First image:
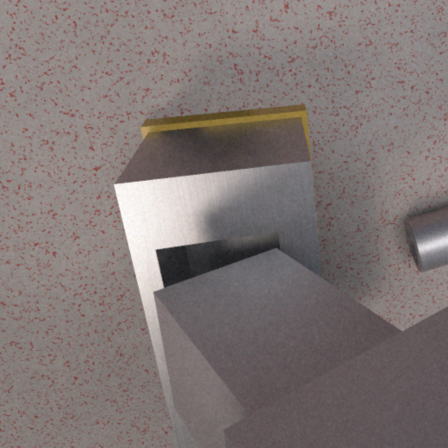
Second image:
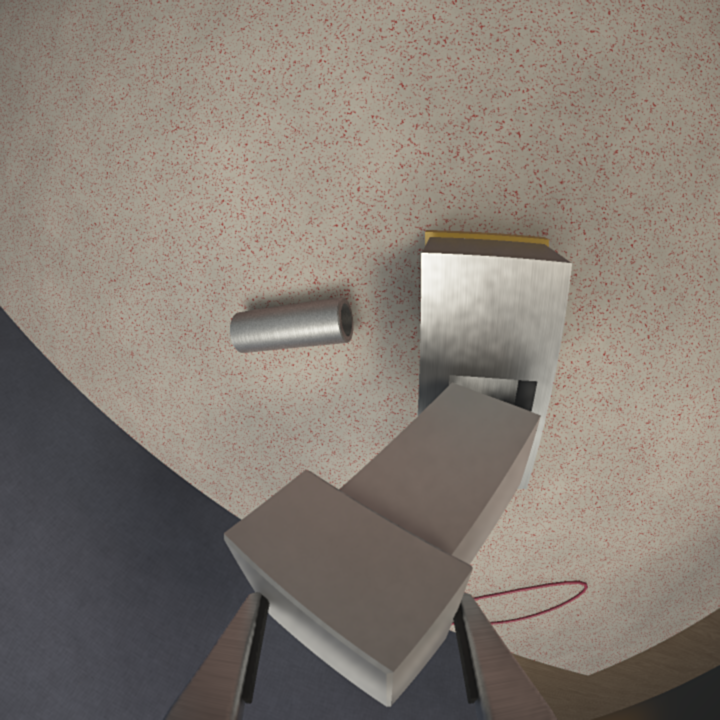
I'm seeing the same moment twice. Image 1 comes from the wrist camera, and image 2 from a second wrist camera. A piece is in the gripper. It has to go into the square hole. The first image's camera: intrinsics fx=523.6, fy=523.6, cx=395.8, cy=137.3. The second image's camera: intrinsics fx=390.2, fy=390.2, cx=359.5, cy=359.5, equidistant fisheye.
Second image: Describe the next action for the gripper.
Swing the piece's tail end 27° right, pivoting on its tip. Move the piece 1 mm right and 2 mm away from the camera. Then push it straight in.
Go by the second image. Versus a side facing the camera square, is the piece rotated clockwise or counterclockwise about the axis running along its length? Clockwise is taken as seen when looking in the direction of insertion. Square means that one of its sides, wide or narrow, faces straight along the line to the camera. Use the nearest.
Counterclockwise
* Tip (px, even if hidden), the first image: (226, 323)
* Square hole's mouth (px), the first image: (226, 289)
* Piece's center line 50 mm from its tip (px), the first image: (302, 403)
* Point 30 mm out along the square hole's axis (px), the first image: (220, 347)
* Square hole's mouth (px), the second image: (488, 416)
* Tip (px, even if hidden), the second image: (489, 434)
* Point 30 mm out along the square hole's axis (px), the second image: (492, 456)
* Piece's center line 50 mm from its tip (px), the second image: (428, 512)
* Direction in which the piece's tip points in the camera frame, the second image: [0.64, -0.43, 0.64]
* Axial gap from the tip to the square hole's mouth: 17 mm
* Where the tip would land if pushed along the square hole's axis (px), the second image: (487, 413)
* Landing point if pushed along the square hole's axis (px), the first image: (229, 292)
